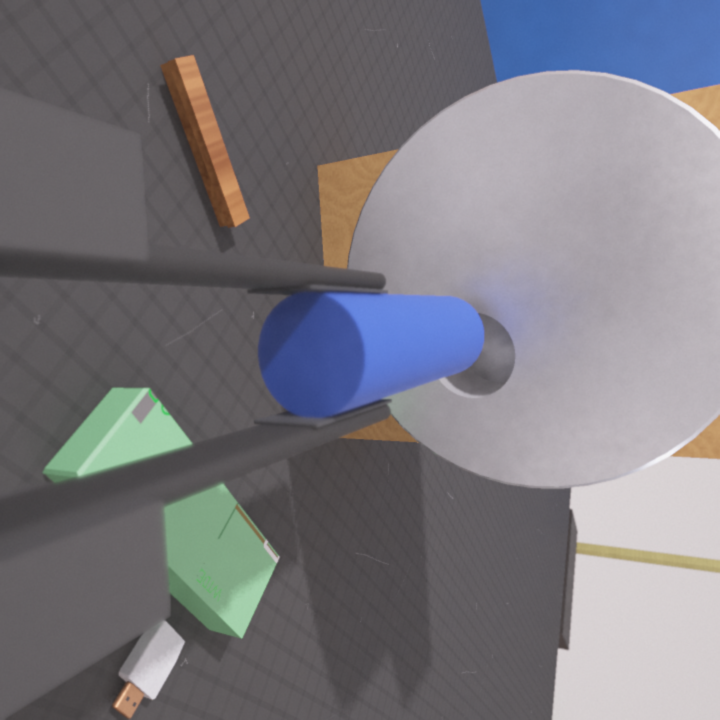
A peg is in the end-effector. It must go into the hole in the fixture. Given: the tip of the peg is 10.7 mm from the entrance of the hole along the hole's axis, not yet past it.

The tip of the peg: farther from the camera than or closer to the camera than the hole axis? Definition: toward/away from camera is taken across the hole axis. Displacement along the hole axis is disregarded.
Farther

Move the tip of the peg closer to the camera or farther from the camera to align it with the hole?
Closer

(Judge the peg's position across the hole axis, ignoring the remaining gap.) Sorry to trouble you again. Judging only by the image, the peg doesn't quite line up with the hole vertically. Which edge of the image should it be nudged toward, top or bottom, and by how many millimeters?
Bottom, 8.4 mm

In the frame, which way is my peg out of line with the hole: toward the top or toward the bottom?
top

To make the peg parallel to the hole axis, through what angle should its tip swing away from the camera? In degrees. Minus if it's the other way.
0.4

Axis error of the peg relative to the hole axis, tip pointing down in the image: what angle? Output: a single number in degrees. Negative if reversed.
1.4

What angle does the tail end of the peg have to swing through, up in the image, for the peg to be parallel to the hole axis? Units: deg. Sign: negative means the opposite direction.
-1.4

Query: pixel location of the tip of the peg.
(445, 335)

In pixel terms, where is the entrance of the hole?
(471, 355)

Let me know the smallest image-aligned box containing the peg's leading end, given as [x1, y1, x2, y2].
[409, 296, 483, 374]

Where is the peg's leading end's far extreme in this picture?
(410, 345)

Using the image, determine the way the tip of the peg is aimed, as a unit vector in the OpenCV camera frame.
[0.48, -0.09, 0.87]

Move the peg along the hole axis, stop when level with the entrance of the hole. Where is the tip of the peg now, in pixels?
(455, 333)
